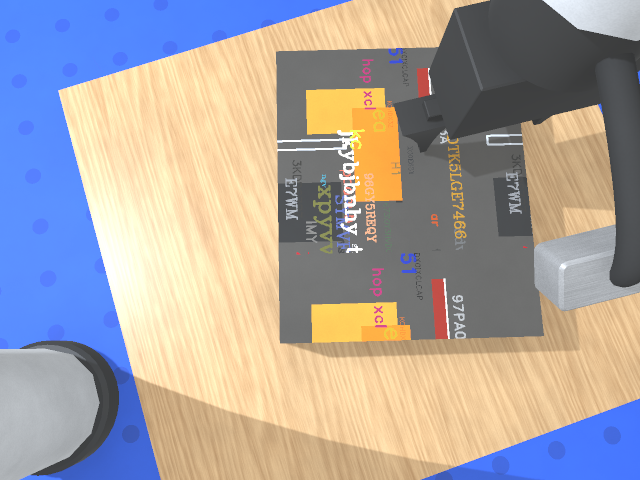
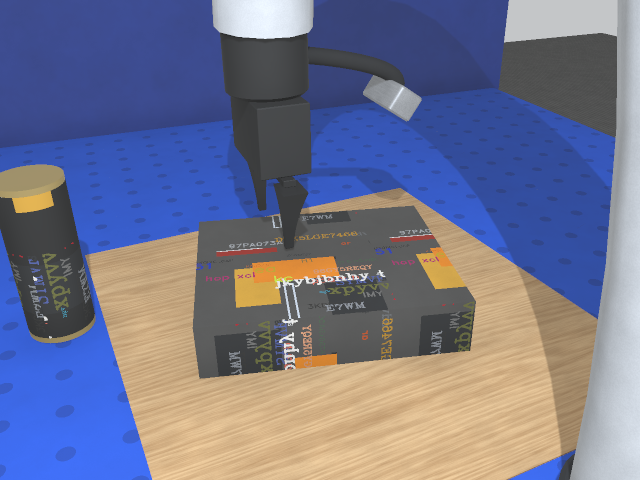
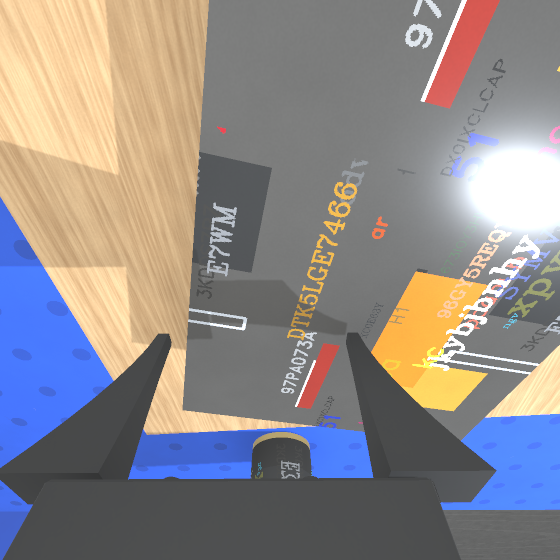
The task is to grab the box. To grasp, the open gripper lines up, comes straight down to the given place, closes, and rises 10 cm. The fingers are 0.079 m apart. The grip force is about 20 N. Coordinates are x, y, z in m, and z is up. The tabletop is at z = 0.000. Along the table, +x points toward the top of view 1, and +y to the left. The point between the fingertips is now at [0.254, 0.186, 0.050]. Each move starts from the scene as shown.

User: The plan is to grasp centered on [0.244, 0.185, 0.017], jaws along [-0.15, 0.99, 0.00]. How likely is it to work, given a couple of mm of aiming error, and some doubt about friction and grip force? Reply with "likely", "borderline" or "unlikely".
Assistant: unlikely

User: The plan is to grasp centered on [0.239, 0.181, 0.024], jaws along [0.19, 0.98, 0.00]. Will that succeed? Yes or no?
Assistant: No

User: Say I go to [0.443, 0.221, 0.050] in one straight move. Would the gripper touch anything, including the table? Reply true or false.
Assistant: true

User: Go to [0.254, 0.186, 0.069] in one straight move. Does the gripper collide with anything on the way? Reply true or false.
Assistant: false

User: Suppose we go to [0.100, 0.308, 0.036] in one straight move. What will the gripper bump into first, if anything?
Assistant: The box
